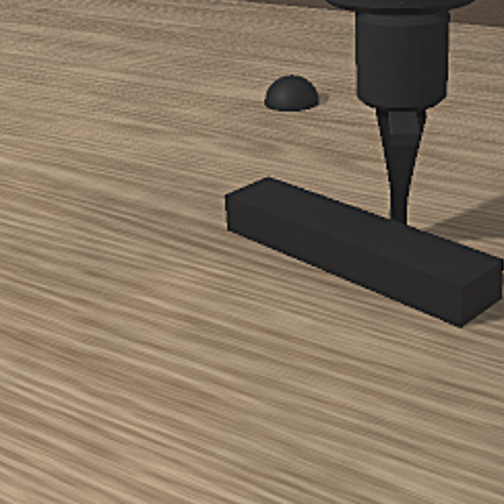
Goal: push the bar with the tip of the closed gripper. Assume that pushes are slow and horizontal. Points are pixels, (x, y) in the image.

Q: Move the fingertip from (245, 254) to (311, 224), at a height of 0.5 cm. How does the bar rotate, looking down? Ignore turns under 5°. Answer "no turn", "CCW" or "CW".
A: CW
